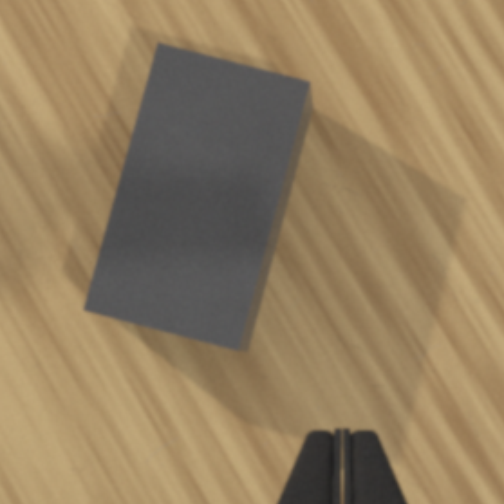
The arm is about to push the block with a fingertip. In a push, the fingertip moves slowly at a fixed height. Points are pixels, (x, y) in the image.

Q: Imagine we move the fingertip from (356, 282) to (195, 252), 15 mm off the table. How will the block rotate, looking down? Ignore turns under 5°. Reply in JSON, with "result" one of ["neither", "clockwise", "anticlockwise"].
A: {"result": "clockwise"}
